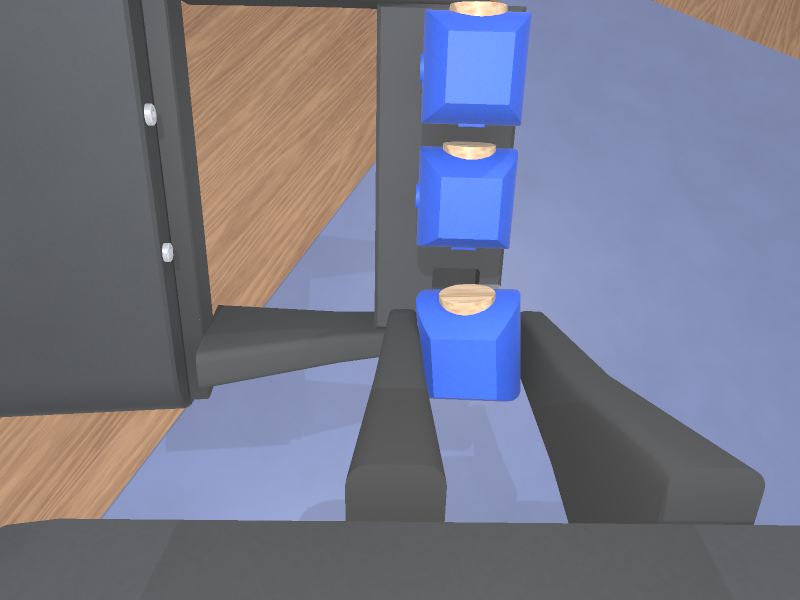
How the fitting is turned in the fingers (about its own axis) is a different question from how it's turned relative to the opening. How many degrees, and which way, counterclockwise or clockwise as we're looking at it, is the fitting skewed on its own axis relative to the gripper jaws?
6 degrees counterclockwise

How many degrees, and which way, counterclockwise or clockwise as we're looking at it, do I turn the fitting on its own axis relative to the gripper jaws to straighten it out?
6 degrees clockwise

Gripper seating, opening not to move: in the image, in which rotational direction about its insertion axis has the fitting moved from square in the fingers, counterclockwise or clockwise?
Counterclockwise

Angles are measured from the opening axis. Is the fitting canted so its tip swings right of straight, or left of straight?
Right

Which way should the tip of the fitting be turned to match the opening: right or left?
Left

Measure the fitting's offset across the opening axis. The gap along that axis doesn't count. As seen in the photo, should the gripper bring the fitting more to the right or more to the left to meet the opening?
It should bring it more to the left.

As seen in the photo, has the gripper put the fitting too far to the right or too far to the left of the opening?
It has put it too far to the right.

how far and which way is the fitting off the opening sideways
5.1 mm right

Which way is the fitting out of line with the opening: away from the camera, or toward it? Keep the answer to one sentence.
It is out of line away from the camera.

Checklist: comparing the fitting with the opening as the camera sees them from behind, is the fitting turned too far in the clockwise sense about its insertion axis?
No

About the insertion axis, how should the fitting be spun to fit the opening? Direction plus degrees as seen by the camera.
CW 6°
